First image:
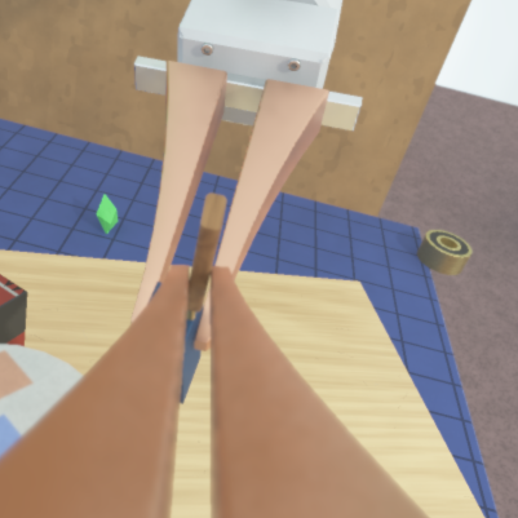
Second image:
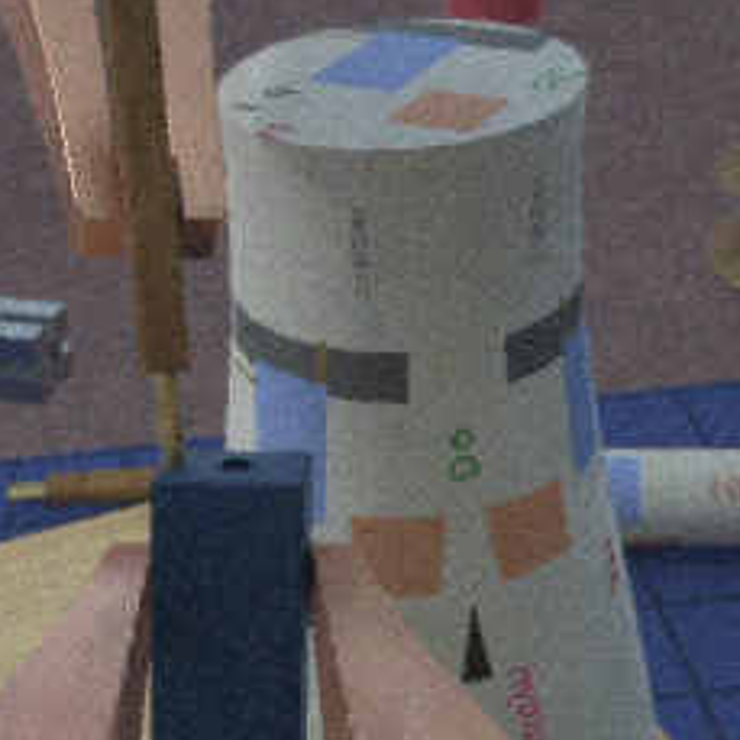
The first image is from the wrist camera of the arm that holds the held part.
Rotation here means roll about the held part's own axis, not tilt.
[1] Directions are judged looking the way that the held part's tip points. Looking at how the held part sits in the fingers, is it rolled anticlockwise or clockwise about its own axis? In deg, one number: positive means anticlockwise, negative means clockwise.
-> -8
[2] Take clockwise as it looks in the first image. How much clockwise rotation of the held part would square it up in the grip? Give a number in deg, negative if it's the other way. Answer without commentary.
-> -8
